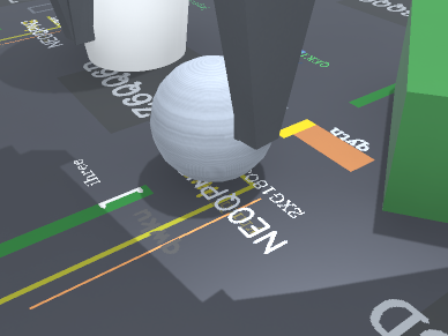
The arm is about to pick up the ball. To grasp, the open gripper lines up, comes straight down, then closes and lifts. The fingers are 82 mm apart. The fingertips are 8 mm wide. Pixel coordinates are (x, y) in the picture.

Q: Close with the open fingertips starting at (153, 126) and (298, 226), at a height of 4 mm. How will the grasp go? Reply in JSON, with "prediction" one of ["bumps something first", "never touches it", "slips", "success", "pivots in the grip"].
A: {"prediction": "success"}
